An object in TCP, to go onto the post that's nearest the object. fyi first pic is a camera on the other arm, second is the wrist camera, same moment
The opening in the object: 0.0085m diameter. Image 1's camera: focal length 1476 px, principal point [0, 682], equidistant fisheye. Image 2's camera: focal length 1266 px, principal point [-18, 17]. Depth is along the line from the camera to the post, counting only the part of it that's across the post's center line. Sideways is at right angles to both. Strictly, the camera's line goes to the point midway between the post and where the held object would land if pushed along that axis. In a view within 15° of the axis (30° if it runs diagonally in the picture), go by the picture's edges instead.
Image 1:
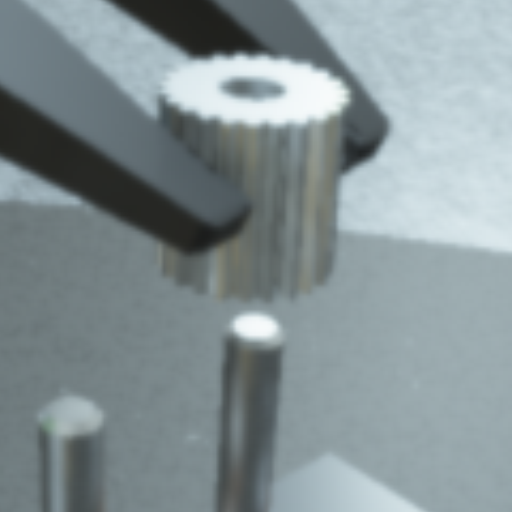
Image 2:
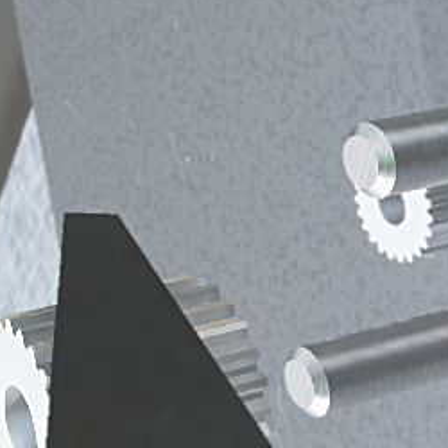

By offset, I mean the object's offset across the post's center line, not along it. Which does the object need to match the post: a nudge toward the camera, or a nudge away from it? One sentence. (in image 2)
It needs a nudge away from the camera.
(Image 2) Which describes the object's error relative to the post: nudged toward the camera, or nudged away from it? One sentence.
It's nudged toward the camera.
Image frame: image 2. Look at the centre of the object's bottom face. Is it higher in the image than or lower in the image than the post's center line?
Higher
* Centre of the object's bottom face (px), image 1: [244, 260]
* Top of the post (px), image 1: [254, 326]
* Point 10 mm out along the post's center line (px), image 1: [258, 260]
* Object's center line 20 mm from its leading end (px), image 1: [251, 114]
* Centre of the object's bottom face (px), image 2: [212, 375]
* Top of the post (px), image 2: [299, 384]
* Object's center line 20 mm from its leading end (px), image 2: [50, 418]
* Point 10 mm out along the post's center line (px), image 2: [225, 404]
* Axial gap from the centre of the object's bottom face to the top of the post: 11.7 mm
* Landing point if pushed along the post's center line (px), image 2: [300, 353]
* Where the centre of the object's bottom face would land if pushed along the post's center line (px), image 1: [240, 338]
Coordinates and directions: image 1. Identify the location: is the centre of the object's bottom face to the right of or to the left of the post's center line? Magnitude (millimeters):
Left, 1.7 mm
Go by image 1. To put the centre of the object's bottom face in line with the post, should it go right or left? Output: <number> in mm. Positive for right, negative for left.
1.7
